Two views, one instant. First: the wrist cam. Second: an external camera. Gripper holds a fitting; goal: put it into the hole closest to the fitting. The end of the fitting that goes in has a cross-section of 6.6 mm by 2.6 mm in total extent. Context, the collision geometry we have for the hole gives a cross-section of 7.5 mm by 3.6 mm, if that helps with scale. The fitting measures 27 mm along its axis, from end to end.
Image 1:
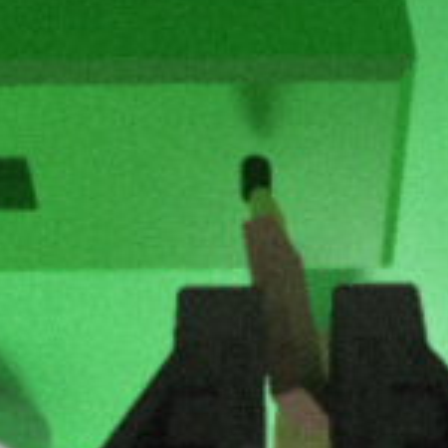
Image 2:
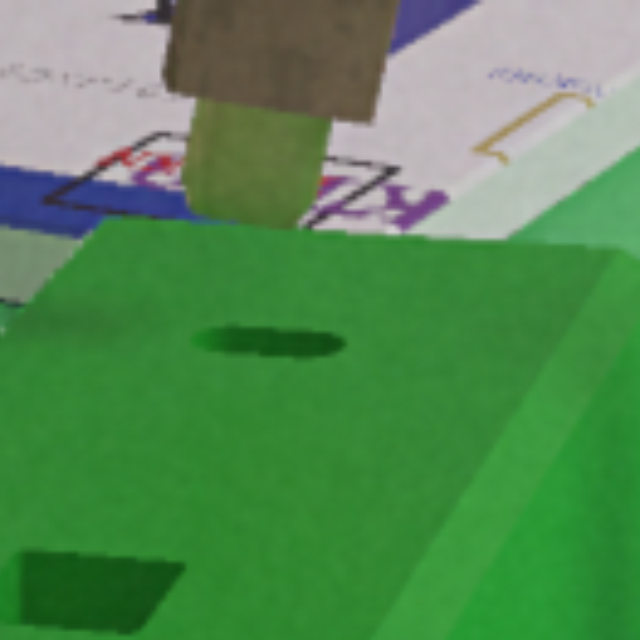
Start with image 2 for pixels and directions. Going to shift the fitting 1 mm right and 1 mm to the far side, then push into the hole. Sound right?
Not yet. That move goes the wrong way. Swing the fitting's back end 13° left and 4° to the near side, pivoting on its leading end. Twist it 23° clockwise, as seen from its back end. Shift the fitting 1 mm right and 1 mm to the near side. Then push it straight in.

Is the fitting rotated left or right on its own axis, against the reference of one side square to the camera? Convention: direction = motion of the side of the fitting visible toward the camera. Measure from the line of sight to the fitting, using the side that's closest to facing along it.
right

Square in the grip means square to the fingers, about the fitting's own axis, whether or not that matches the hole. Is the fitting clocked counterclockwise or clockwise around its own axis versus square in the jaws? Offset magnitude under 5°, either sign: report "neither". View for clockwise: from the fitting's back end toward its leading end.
counterclockwise
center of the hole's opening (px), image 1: (255, 181)
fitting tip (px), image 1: (265, 201)
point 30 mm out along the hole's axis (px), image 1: (257, 371)
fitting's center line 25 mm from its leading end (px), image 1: (300, 394)
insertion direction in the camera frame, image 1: [-0.02, -0.76, 0.65]
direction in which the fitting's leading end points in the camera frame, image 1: [-0.15, -0.87, 0.48]
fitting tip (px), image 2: (242, 218)
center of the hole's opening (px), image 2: (268, 341)
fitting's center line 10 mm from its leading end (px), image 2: (285, 8)
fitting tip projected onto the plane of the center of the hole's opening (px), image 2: (245, 332)
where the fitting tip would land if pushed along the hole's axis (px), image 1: (264, 171)

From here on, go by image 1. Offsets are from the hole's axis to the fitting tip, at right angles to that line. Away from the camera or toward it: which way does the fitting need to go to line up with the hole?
away

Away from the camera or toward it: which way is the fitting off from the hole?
toward
